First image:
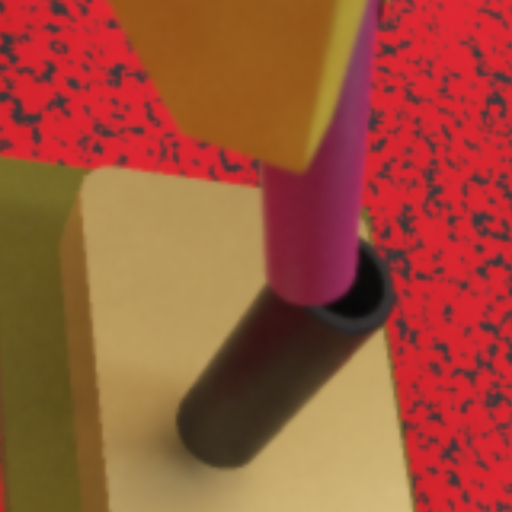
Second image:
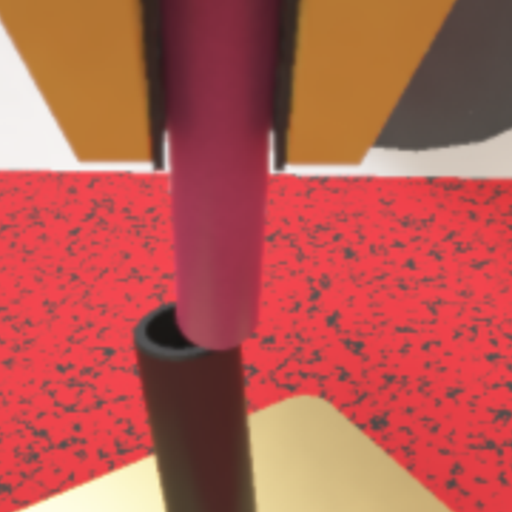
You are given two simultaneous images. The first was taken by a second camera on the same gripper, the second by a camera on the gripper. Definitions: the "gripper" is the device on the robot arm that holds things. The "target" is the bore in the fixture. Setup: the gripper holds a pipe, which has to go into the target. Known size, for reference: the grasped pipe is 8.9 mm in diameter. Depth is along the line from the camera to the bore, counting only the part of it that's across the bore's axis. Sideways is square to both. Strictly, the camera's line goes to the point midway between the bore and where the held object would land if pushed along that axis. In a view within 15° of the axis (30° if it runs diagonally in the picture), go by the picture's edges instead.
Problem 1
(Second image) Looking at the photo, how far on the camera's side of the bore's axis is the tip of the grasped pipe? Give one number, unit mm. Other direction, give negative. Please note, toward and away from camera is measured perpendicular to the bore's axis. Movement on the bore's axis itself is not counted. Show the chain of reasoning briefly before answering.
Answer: The second image: lower end at [218, 314], bore at [185, 326]
The first image: lower end at [309, 266], bore at [344, 278]
Let g be the gap along the axis, d the offset away from the second image's camera, and s the offset to the right in the second image
s ≈ 3.8 mm
In the second image it looks 0.7 mm out along the axis: 0.85 g + 0.52 d - 0.01 s = 0.7
In the first image it looks -3.2 mm across the axis (right is positive): 0.95 d + 0.3 s = -3.2
Solving: g = 3.7 mm, d = -4.6 mm
Final answer: 4.6
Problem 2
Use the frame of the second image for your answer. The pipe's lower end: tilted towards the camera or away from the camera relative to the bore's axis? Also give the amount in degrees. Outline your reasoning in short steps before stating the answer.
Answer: If it were straight, the pipe would be seen about 59° from end-on
It's seen about 37° from end-on
Its upper end leans 59 - 37 = 22° towards the camera, so its lower end points away from the camera
Final answer: Away, 22°
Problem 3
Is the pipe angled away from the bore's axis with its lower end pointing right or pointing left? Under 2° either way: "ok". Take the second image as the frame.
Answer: Left
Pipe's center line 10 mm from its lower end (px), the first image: [311, 197]
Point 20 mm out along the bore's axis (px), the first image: [443, 159]
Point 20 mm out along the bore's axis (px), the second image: [159, 147]
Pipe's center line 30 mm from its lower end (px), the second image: [219, 78]
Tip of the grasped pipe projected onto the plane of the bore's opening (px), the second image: [221, 344]
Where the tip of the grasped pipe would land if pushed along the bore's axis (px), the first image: [294, 286]
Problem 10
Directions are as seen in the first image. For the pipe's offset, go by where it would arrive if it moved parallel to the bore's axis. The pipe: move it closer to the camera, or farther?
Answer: Farther
